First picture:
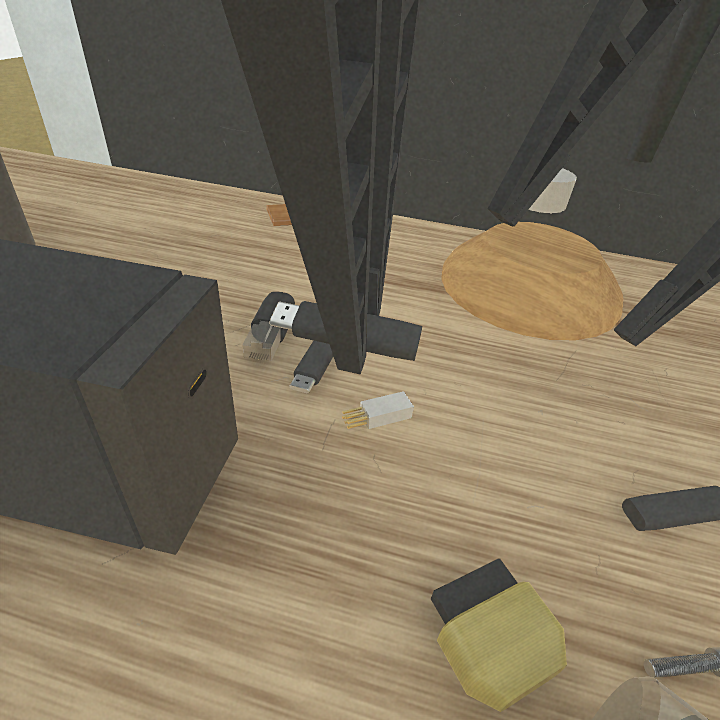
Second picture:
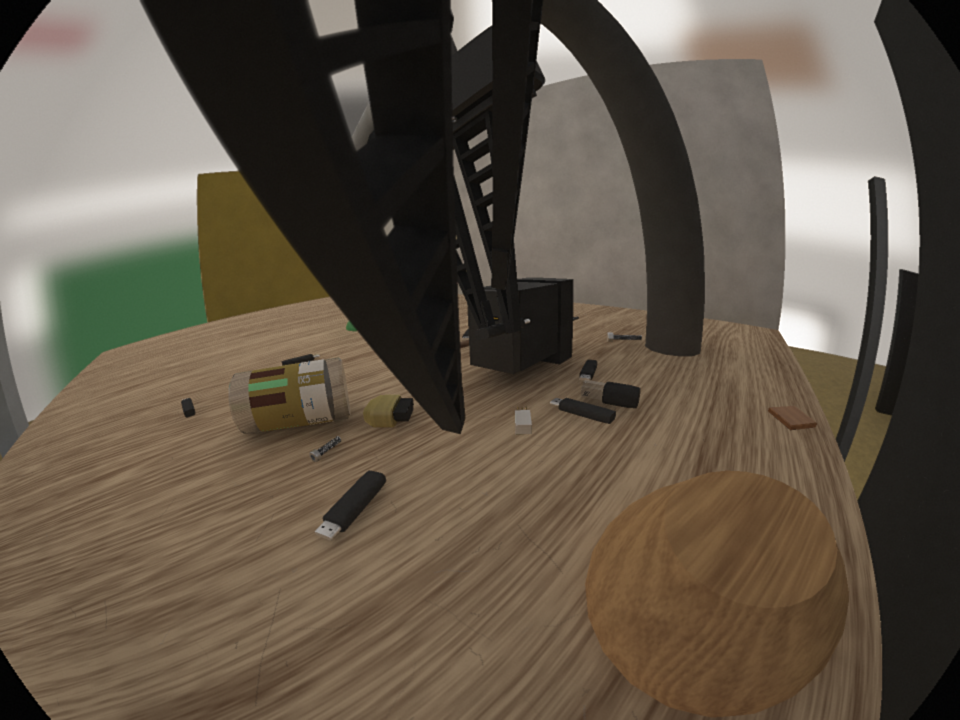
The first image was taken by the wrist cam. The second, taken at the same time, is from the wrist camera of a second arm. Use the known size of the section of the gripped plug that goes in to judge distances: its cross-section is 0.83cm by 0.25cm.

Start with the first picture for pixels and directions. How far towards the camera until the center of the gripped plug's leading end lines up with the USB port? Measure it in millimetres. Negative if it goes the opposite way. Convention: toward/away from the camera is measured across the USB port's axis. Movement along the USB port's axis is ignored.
+21.9
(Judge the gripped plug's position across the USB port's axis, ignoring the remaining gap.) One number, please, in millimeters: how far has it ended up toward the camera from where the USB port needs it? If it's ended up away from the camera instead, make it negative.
-21.9 mm
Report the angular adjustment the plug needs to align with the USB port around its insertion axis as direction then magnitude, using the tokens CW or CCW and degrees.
CW 17
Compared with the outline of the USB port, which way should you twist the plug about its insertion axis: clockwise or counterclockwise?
Twist it clockwise.
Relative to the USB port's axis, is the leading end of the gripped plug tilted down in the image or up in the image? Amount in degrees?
Up, 2 degrees
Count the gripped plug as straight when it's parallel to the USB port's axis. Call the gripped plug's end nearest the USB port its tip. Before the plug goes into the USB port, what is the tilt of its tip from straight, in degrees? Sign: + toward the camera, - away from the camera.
-2°
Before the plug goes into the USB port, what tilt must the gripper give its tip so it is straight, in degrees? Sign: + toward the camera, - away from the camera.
+2°
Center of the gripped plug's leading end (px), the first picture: (274, 313)
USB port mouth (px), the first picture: (198, 382)
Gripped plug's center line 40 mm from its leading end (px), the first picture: (413, 342)
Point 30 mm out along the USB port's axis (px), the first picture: (319, 407)
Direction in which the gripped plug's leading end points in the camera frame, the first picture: [-0.97, -0.21, 0.14]
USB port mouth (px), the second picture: (493, 318)
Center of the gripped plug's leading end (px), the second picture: (524, 321)
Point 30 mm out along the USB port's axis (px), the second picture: (465, 326)
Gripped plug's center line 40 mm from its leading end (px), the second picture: (483, 333)
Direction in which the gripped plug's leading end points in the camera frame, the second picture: [0.65, -0.25, 0.72]
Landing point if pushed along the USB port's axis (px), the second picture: (531, 319)
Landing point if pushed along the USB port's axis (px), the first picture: (246, 308)
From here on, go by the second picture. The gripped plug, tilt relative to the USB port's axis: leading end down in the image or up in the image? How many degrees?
Down, 1 degree
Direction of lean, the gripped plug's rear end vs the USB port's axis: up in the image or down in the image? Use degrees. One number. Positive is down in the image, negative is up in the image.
-1
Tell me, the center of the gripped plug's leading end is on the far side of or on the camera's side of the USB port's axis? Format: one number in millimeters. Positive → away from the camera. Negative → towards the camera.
-29.5
